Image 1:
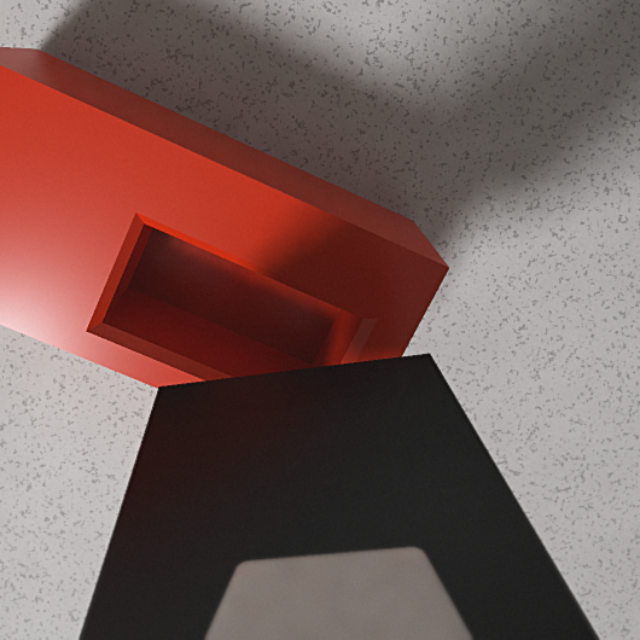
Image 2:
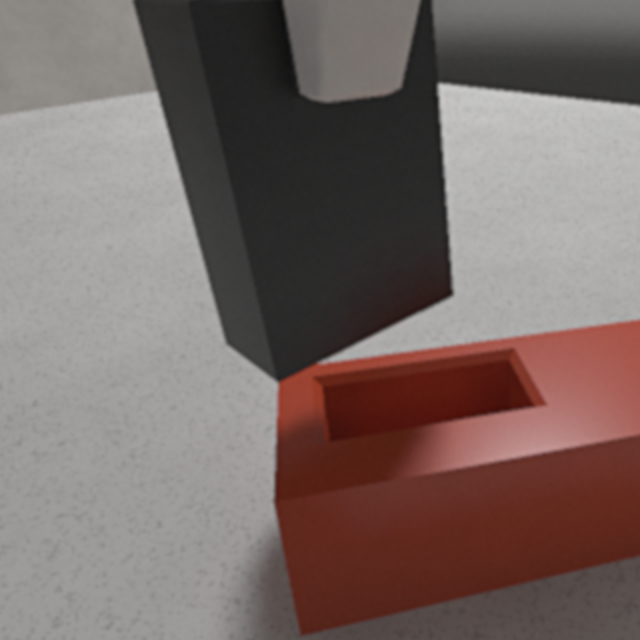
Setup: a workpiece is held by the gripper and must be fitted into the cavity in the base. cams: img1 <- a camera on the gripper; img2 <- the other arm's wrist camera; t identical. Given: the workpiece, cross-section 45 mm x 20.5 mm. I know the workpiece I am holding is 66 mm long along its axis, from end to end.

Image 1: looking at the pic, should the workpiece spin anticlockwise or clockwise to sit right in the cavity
clockwise
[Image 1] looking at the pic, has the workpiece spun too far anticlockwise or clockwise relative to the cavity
anticlockwise
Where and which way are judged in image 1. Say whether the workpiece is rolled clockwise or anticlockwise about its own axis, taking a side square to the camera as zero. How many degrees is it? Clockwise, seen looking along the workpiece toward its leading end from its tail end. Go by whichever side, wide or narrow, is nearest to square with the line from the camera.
0 degrees
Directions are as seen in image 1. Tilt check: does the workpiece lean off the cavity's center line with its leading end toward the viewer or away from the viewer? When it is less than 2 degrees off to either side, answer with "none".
none
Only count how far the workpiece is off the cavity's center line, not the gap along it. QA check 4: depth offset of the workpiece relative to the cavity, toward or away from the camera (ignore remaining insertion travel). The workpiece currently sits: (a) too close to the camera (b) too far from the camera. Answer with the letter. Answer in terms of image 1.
b
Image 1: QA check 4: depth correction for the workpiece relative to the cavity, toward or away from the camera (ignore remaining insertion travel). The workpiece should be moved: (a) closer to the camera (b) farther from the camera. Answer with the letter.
a
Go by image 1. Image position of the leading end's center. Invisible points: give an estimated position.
(301, 422)
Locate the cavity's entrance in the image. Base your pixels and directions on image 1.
(232, 324)
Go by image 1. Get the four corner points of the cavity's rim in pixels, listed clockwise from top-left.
(141, 226), (364, 322), (316, 416), (99, 326)
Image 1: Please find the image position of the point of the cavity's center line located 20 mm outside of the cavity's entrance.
(221, 373)
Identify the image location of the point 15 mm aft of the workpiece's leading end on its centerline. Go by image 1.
(307, 479)
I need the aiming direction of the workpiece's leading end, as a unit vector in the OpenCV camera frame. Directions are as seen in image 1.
[-0.06, -0.21, 0.98]
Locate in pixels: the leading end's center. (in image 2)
(346, 321)
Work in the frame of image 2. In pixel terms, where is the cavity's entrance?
(426, 390)
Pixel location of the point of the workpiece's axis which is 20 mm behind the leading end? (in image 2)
(332, 237)
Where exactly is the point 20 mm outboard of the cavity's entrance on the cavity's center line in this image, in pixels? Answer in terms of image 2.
(421, 315)
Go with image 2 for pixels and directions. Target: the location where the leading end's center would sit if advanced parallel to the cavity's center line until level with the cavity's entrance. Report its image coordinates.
(355, 393)
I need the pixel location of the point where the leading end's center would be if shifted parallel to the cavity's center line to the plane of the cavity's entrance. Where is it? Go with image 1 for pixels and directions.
(299, 369)
